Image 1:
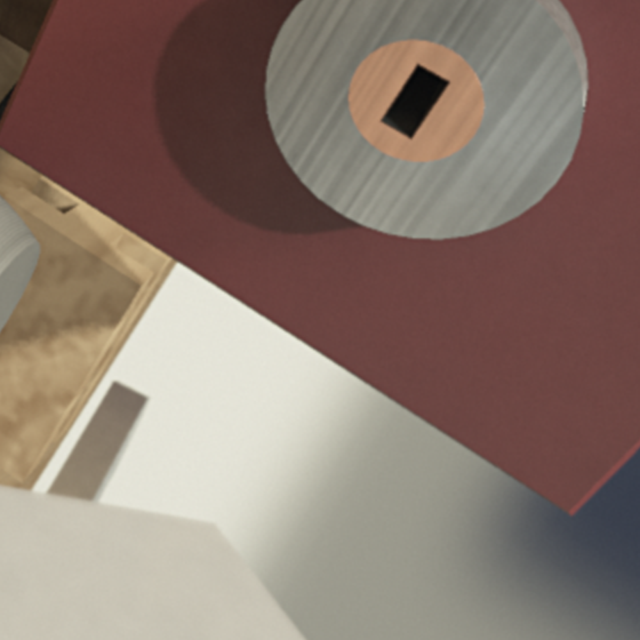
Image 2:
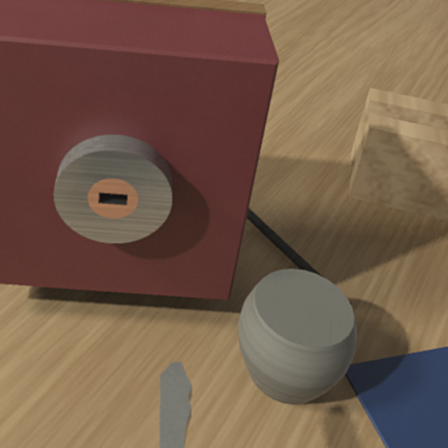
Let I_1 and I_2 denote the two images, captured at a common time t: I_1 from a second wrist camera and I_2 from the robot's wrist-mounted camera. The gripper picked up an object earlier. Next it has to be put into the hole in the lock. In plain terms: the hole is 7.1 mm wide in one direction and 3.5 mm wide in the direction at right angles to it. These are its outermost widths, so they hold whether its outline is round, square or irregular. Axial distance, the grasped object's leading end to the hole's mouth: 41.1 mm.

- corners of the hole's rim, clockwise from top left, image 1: (417, 63), (451, 81), (411, 139), (379, 121)
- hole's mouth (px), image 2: (113, 198)
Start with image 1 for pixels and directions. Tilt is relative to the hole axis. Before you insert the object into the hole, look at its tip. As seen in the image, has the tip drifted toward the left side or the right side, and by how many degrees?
The left side, 3.4 degrees
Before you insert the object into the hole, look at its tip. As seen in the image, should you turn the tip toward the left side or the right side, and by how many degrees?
The right side, 3.4 degrees
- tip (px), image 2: (176, 367)
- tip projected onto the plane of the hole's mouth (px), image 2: (174, 224)
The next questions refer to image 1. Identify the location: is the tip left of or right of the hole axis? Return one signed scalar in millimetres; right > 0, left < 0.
-12.3
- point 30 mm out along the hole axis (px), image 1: (345, 232)
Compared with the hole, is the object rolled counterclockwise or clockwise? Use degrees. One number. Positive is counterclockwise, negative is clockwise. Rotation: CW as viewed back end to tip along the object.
6.7
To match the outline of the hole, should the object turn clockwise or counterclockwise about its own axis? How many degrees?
6.7° clockwise
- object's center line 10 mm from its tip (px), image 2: (177, 412)
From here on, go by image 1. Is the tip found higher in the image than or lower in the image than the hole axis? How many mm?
12.1 mm lower
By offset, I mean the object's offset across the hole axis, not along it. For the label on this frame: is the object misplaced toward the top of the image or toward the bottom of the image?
Bottom
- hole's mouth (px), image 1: (414, 101)
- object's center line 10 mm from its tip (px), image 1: (84, 479)
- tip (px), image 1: (130, 397)
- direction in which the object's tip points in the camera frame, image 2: [0.00, -0.44, 0.90]
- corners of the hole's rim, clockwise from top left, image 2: (98, 192), (127, 194), (127, 205), (98, 203)
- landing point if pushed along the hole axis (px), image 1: (276, 188)
